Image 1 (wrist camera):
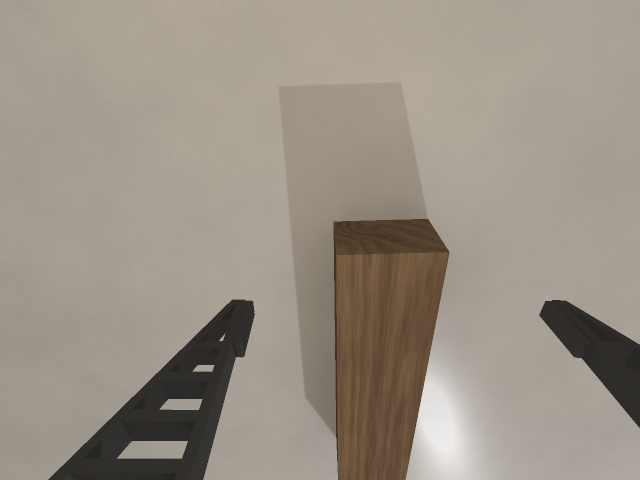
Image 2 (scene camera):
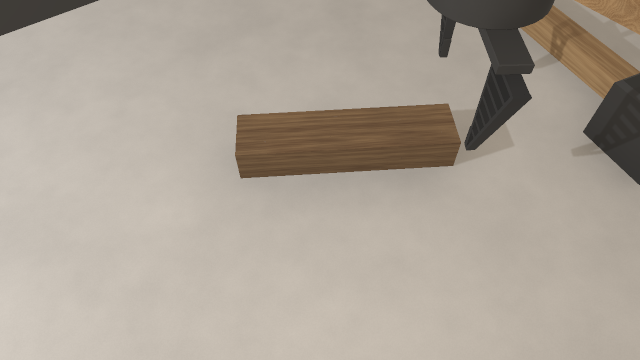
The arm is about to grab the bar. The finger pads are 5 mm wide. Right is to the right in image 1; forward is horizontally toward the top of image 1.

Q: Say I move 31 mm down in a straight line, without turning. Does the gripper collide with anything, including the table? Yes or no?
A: No
